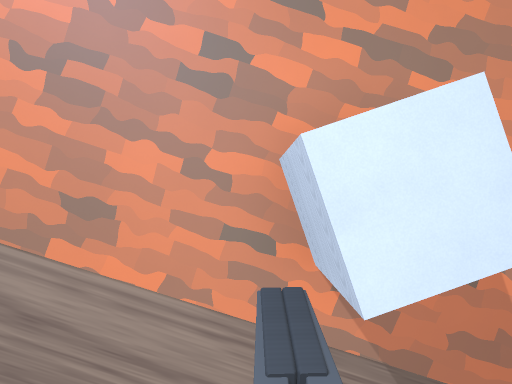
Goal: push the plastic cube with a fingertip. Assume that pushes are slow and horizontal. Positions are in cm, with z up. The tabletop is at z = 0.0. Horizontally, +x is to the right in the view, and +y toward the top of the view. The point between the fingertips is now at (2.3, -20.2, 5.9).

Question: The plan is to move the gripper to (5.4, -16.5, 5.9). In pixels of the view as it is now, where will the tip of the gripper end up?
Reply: (368, 202)

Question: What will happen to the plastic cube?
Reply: It slides, and turns clockwise by about 15° (seen from above).

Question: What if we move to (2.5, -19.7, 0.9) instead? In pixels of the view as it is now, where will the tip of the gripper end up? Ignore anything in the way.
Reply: (272, 258)

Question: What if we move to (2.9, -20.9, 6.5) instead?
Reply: (300, 342)

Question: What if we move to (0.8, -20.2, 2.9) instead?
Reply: (240, 279)

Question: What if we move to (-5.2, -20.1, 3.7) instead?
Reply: (98, 284)

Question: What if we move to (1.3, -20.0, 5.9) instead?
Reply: (250, 304)

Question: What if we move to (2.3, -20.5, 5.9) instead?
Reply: (281, 319)

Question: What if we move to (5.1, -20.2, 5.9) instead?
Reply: (359, 308)
